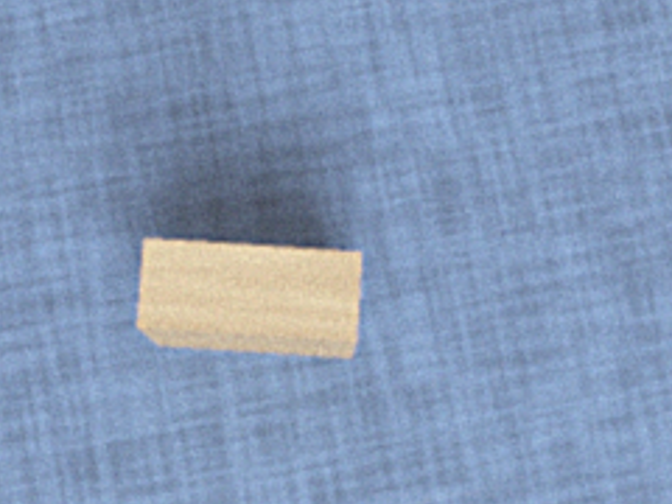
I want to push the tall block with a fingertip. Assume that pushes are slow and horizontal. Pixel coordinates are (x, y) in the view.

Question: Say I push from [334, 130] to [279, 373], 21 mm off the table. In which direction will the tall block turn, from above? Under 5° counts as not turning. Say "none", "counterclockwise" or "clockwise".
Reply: clockwise
